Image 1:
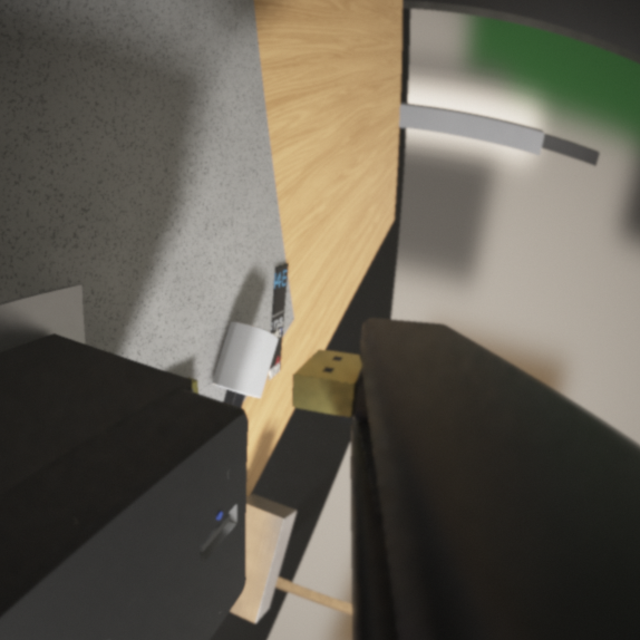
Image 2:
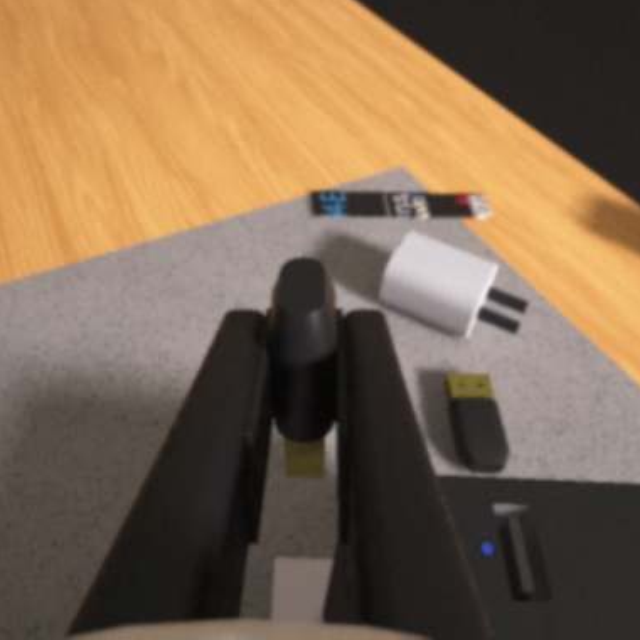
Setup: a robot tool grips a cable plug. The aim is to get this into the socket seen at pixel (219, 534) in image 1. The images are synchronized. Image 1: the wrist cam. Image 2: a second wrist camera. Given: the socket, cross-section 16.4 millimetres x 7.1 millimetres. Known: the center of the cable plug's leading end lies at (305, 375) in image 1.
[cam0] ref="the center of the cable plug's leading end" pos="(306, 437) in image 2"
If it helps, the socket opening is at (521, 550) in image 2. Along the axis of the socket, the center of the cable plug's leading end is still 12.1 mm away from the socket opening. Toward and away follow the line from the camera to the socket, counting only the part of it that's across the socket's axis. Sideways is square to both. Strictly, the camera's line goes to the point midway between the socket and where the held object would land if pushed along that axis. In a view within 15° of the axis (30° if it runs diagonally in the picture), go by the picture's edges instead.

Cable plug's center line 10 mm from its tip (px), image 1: (355, 383)
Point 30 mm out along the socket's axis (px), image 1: (340, 582)
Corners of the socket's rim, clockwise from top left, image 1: (236, 503), (237, 523), (201, 565), (199, 546)
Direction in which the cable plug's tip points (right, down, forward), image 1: [-0.96, -0.16, 0.21]
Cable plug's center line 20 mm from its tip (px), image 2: (304, 361)
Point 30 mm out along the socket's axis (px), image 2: (580, 465)
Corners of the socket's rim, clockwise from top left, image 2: (493, 504), (530, 505), (553, 602), (512, 600)
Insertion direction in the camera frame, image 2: [-0.08, 0.74, 0.67]
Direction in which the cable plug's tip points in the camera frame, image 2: [0.00, 0.79, 0.61]
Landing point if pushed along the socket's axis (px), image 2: (303, 471)
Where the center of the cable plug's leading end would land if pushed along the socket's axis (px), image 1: (252, 361)
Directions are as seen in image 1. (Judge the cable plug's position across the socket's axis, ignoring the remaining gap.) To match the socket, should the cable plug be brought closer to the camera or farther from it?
Farther
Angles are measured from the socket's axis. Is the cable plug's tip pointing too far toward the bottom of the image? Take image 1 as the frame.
Yes
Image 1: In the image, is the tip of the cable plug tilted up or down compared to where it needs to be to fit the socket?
down
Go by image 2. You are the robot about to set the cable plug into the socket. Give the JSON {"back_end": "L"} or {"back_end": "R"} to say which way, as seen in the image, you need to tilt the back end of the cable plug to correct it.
{"back_end": "R"}
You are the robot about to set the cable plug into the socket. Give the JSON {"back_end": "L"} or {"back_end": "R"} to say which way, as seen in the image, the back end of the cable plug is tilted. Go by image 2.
{"back_end": "L"}
